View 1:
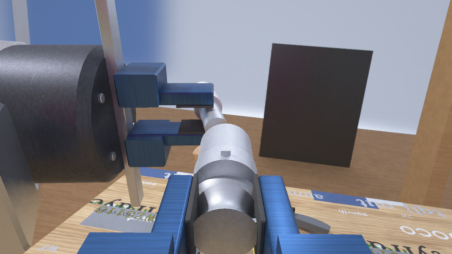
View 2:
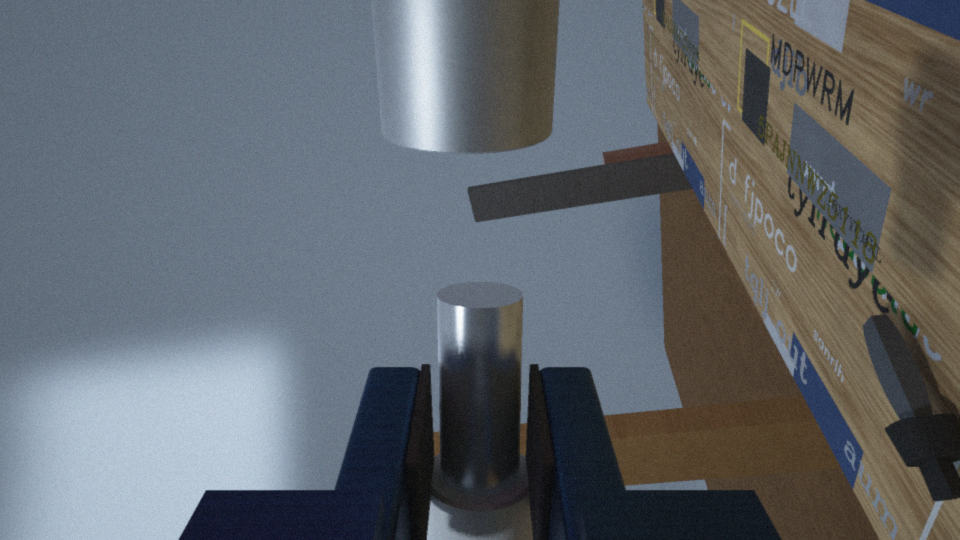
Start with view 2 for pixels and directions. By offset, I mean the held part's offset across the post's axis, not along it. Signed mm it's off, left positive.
1.7 mm
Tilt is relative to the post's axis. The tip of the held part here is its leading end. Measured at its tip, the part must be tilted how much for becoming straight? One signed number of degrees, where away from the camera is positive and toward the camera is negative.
-12°
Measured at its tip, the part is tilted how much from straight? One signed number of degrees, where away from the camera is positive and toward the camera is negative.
+12°
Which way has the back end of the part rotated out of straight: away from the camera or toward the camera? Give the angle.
Toward the camera, 12°
